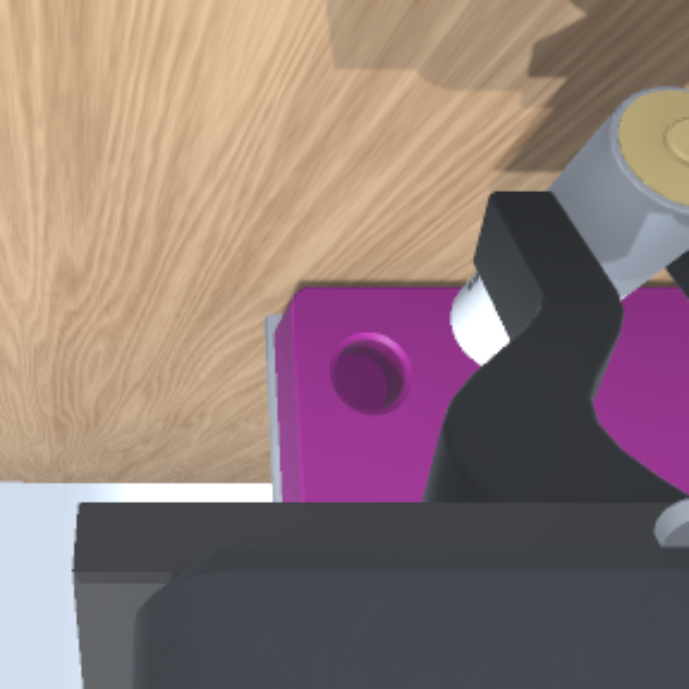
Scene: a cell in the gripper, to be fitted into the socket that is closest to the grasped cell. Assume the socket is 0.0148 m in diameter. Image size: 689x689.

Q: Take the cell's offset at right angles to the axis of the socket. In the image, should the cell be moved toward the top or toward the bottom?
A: Top

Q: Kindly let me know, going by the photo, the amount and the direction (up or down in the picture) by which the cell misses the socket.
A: Down, 4.0 mm

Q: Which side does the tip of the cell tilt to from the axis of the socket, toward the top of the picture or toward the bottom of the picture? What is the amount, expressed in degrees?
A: Down, 6°

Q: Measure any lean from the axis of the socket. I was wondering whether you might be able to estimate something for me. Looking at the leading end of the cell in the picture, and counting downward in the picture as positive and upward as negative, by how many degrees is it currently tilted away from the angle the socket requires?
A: +6°

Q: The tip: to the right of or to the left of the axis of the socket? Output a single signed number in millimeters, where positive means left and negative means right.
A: -4.3

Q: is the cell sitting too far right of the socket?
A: yes

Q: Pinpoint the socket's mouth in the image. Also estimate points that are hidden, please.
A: (370, 373)

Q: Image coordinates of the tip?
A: (499, 325)

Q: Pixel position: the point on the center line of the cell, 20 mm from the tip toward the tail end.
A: (557, 270)

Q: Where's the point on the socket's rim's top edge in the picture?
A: (367, 338)

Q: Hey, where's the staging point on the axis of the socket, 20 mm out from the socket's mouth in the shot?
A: (394, 354)

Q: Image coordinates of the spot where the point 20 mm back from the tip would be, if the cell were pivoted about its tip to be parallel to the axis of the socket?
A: (557, 288)

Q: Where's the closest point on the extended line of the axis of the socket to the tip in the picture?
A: (465, 297)

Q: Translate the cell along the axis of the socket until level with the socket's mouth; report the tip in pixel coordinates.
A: (393, 392)
